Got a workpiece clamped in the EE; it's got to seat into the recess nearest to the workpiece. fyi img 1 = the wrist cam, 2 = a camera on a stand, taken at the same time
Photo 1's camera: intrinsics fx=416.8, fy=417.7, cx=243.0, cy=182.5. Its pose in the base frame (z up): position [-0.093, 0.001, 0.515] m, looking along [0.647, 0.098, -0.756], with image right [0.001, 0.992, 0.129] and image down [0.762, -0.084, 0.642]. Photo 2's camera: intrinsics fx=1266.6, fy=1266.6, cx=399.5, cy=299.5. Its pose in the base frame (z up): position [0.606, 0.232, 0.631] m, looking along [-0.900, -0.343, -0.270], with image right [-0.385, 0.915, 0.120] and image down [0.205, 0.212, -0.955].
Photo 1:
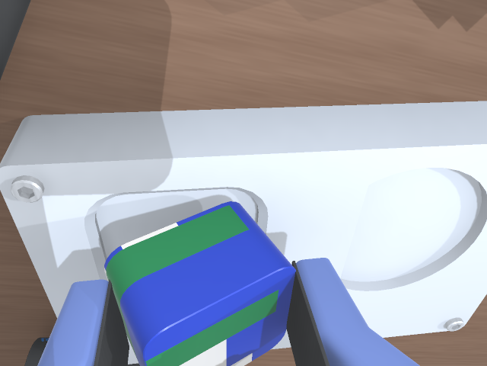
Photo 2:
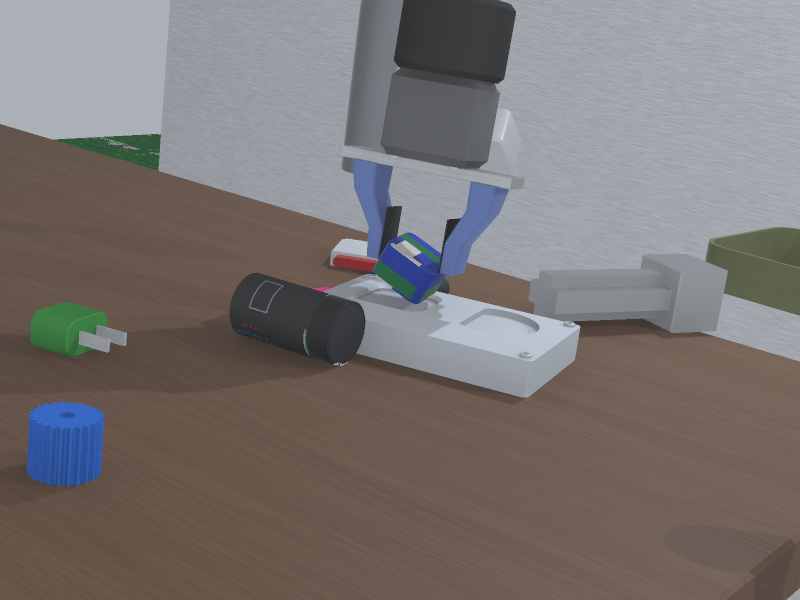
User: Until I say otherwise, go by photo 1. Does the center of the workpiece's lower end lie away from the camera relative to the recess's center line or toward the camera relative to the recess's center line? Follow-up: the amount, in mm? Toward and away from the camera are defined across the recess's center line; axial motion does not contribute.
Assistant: 4.0 mm toward

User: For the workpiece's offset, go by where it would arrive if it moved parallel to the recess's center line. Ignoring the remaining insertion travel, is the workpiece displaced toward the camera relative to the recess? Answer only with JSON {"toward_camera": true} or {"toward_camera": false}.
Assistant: {"toward_camera": true}

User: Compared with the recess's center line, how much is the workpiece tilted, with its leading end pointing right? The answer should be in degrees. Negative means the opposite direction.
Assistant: -24

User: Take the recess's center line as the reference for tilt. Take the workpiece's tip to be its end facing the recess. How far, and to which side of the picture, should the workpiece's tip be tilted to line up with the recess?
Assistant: 24° to the right

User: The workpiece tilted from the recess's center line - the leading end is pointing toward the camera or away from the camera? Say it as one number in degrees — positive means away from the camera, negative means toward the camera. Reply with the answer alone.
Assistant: -1

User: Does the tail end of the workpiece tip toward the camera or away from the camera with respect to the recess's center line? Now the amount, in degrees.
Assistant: 1° away

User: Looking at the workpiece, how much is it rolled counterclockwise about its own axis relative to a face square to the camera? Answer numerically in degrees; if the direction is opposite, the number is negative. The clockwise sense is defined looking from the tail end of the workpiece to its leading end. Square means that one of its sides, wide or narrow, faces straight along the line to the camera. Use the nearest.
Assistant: -14

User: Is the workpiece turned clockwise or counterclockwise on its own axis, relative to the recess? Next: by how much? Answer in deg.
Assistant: 2° counterclockwise
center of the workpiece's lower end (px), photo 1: (182, 268)
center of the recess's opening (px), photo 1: (181, 253)
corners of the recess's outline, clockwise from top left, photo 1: (87, 201), (262, 191), (252, 292), (115, 304)
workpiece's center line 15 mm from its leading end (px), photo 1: (214, 321)
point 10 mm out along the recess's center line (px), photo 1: (182, 287)
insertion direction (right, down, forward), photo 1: [-0.13, -0.64, 0.76]
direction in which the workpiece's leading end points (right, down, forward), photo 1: [-0.53, -0.58, 0.62]
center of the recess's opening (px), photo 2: (398, 297)
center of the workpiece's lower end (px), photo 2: (403, 282)
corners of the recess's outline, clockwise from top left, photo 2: (352, 296), (382, 283), (443, 298), (415, 312)
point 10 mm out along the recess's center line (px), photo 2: (400, 279)
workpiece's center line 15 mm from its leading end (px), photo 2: (416, 260)
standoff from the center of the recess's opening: 7.9 mm
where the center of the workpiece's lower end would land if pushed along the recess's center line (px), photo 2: (401, 296)
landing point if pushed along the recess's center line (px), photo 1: (181, 242)

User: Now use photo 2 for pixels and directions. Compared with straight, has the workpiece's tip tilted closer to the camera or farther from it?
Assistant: Farther from the camera.

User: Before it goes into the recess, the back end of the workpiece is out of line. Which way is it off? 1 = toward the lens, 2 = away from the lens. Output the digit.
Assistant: 1
